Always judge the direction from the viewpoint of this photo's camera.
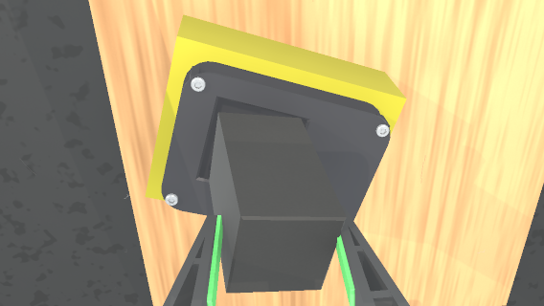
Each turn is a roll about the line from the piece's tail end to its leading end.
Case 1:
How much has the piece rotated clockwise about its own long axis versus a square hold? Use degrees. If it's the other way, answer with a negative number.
14
